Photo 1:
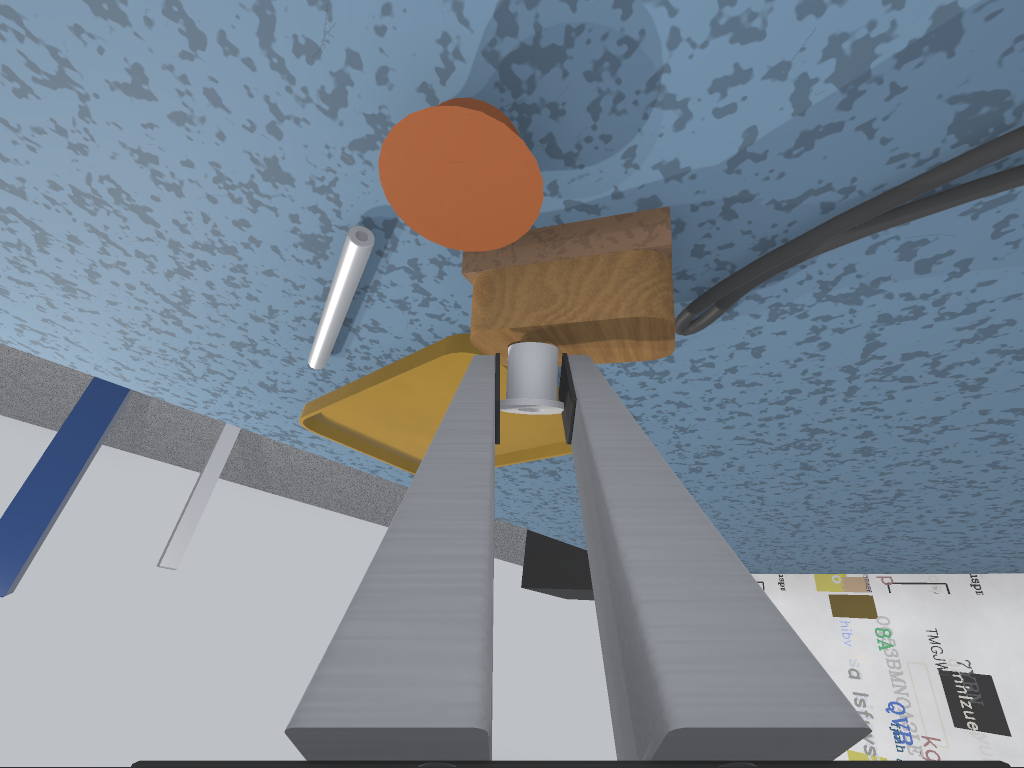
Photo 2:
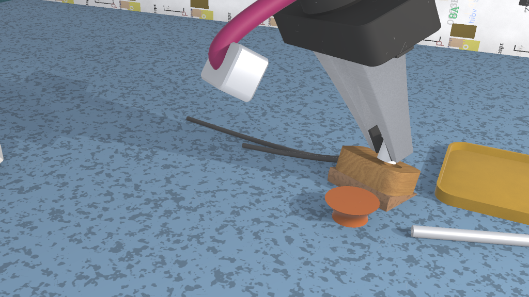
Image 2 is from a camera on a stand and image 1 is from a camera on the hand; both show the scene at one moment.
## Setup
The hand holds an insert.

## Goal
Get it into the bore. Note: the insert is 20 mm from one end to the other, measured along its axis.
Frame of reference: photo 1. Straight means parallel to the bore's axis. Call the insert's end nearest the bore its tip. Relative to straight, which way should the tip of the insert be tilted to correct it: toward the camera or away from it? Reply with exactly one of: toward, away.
away
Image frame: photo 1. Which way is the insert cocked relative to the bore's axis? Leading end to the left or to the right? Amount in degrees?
right, 1 degree
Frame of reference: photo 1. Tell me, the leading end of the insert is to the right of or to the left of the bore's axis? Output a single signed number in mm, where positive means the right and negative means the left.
0.5
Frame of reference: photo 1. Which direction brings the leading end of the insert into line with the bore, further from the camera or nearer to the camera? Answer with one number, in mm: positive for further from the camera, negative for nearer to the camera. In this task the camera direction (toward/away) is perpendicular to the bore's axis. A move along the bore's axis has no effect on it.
7.7
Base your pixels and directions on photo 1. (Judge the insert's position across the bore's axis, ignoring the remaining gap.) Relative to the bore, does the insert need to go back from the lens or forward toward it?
Back from the lens, 7.7 mm.
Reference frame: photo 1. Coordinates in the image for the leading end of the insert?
[533, 349]
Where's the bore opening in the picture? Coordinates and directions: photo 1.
[531, 347]
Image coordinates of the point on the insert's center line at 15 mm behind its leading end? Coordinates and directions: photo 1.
[531, 393]
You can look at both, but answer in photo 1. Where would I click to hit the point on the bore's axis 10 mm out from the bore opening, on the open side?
[531, 375]
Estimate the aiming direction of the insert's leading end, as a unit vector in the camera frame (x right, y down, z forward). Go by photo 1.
[0.05, -0.98, 0.19]
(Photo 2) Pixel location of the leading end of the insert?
[386, 160]
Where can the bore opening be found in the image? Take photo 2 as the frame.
[392, 164]
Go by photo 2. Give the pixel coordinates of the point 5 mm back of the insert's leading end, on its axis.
[388, 154]
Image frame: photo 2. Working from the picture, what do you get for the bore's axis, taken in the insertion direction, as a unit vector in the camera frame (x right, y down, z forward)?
[-0.26, 0.94, 0.24]
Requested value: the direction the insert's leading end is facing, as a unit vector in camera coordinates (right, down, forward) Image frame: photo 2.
[-0.30, 0.93, 0.23]
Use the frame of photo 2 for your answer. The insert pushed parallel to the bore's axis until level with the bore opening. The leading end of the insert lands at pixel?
[385, 163]
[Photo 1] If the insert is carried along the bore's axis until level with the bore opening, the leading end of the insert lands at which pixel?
[533, 340]
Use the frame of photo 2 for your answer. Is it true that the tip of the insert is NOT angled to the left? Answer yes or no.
no
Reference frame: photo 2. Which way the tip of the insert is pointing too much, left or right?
It points too much to the left.
